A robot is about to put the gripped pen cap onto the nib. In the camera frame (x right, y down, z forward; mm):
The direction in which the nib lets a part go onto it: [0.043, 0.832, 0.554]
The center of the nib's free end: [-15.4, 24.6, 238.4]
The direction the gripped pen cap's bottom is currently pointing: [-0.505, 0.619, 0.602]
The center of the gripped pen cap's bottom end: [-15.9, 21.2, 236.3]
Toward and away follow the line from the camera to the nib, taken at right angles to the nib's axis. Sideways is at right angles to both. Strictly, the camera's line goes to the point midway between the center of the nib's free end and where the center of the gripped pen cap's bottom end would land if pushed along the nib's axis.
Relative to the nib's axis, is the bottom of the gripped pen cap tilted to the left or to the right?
Left

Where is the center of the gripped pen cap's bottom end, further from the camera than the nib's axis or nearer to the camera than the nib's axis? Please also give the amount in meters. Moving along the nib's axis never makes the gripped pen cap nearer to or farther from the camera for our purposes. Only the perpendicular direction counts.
0.0001 m further

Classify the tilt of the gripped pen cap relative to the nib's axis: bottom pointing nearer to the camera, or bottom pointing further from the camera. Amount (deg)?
15° further
